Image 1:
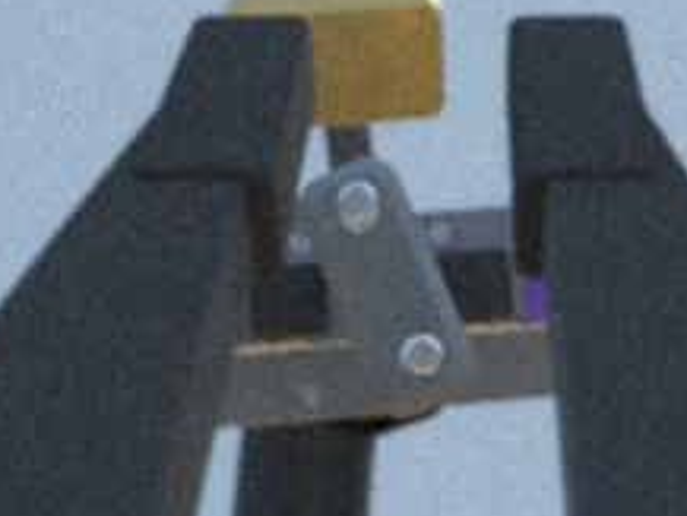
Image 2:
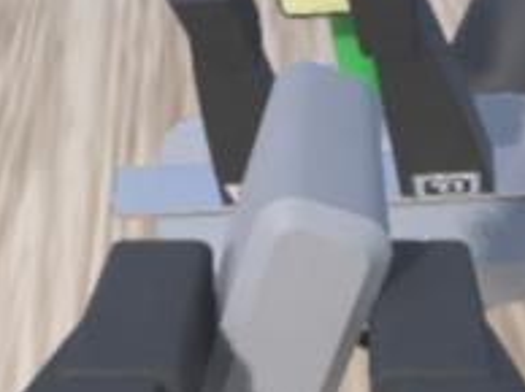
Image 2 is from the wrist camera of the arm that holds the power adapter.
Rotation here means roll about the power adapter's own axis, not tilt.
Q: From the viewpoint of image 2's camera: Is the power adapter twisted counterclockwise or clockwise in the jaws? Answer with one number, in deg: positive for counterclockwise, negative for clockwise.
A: -19

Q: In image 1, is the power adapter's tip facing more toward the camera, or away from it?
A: Toward
